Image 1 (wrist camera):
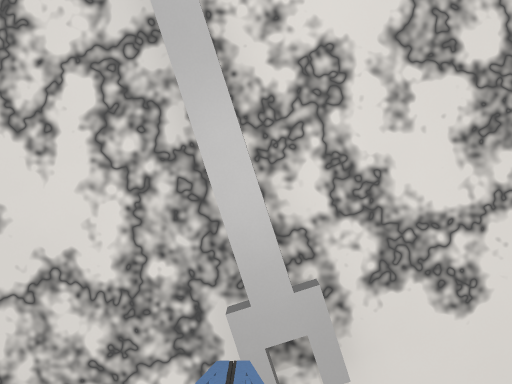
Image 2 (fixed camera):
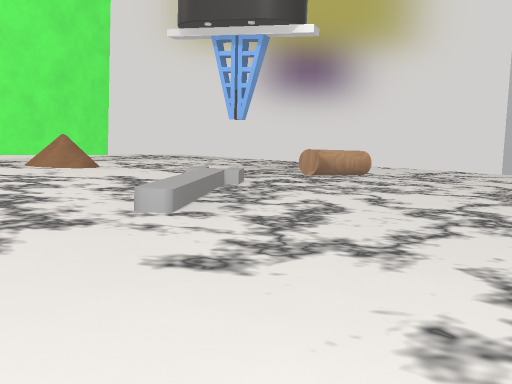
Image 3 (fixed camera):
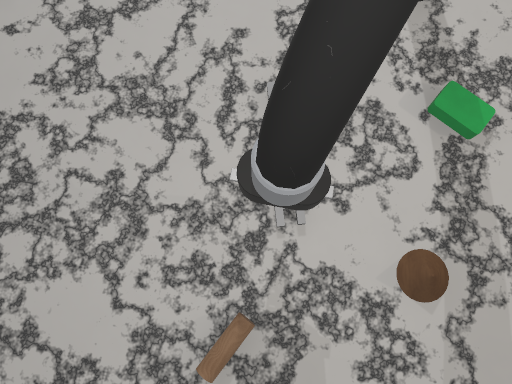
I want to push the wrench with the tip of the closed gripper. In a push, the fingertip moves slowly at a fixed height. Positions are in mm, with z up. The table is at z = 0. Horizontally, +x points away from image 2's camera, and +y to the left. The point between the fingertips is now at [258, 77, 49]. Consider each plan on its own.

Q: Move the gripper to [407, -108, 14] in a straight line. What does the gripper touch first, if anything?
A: Nothing

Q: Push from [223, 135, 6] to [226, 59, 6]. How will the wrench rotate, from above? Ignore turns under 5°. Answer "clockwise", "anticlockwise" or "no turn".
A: clockwise

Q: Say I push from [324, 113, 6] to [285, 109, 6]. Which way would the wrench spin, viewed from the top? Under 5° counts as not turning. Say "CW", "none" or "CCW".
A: none

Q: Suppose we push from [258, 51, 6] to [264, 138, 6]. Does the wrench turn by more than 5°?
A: Yes.

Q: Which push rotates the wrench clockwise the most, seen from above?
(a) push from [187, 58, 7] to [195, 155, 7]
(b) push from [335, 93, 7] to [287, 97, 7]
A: (a)

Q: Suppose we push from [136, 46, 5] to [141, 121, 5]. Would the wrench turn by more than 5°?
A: Yes

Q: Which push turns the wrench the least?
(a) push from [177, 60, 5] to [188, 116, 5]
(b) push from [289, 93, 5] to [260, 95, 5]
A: (b)

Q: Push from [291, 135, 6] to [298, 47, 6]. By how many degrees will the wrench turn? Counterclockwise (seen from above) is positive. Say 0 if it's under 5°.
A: -23

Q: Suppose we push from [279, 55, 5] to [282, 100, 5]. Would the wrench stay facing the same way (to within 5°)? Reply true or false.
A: false

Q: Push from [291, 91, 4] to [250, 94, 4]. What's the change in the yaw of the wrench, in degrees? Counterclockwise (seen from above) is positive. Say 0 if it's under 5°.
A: 0

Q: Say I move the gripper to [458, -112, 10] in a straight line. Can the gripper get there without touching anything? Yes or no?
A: Yes

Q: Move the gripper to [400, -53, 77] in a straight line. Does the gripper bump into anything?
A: No.

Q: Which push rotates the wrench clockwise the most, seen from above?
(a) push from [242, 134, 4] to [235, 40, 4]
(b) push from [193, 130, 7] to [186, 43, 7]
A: (a)
